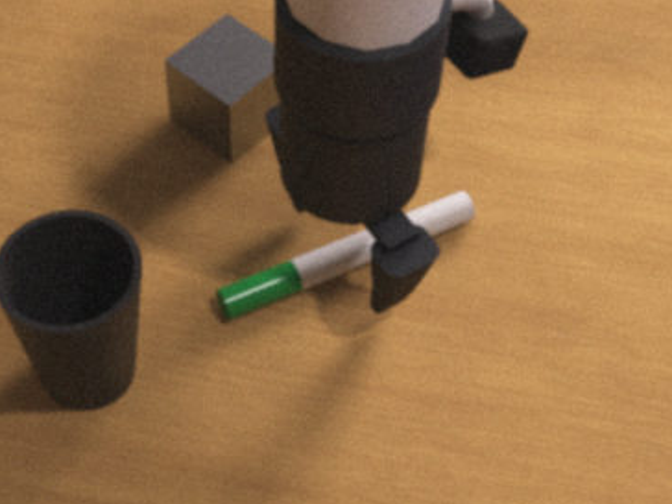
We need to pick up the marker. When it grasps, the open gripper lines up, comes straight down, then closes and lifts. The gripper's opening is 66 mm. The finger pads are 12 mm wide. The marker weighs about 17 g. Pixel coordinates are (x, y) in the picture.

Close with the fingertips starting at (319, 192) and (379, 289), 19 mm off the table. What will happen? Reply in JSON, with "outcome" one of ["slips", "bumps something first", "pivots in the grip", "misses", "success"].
{"outcome": "misses"}
